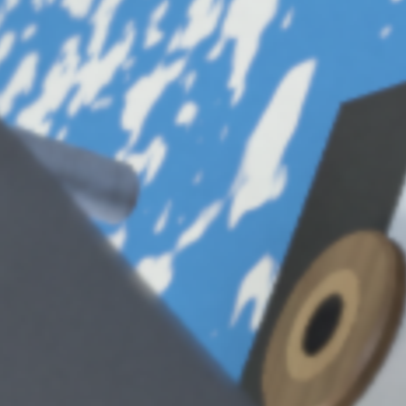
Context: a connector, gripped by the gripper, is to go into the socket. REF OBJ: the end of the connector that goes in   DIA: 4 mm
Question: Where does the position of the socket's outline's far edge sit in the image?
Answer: (310, 317)

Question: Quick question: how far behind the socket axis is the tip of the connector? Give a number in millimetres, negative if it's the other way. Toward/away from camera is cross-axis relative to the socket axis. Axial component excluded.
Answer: 2

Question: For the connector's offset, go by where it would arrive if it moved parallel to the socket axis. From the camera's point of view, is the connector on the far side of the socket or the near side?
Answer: The far side

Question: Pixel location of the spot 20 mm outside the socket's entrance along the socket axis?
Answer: (55, 170)

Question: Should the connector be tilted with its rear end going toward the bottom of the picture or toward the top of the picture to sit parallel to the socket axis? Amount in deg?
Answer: Up, 11°

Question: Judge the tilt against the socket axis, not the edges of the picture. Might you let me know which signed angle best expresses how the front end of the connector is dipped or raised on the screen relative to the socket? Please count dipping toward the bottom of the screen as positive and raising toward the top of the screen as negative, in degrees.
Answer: -11°

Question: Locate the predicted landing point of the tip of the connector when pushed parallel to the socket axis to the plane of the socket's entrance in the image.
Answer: (315, 304)

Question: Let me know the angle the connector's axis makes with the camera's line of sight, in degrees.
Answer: 70°

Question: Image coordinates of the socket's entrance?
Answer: (323, 324)

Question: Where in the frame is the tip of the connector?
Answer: (130, 197)

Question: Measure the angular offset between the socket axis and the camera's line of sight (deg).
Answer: 66°
